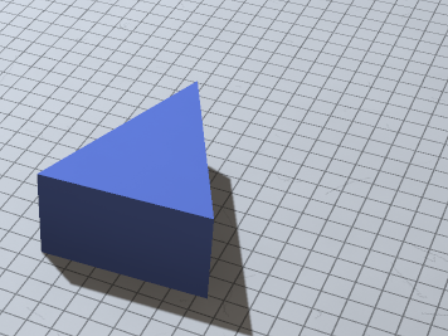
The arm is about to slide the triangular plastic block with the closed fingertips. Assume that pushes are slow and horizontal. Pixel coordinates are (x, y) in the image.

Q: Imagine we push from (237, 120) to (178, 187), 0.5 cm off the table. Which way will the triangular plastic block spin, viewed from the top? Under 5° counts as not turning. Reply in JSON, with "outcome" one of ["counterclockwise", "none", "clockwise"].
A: {"outcome": "counterclockwise"}
